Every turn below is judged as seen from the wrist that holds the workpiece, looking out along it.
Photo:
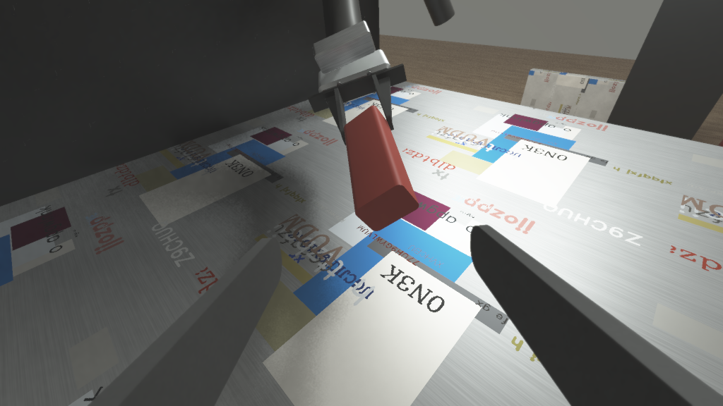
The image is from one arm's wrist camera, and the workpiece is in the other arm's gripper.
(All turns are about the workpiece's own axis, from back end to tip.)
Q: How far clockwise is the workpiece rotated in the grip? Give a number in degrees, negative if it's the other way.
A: 19
